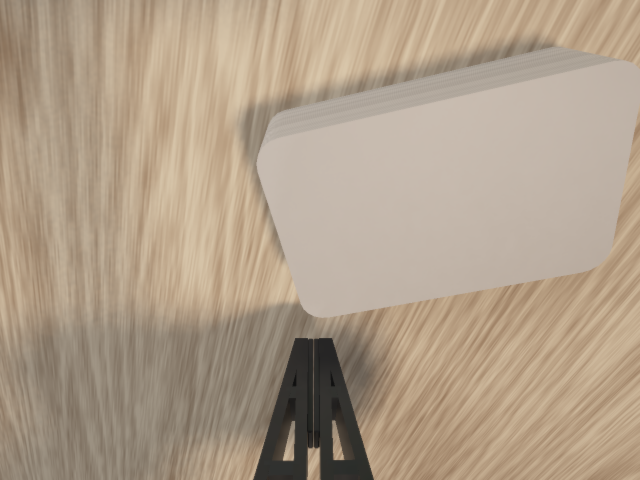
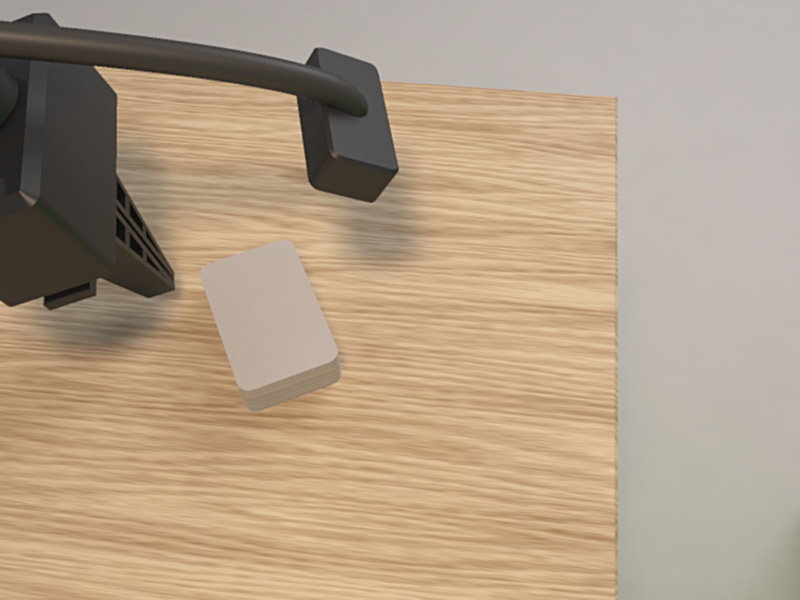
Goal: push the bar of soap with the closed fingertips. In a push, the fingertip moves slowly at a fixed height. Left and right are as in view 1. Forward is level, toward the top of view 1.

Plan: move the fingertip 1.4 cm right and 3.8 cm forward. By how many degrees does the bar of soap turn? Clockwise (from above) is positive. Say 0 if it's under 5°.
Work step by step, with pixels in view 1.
The push goes from (313, 349) to (362, 250).
In view 1, it goes mostly up.
The center of mass is at (433, 191). Projected to the push's height, it's at (436, 196).
The push's line passes left of the center of mass.
Pushing up, left of the center of mass, turns it clockwise.
Answer: 18

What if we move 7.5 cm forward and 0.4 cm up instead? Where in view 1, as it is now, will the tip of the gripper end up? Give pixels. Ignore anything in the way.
(310, 122)
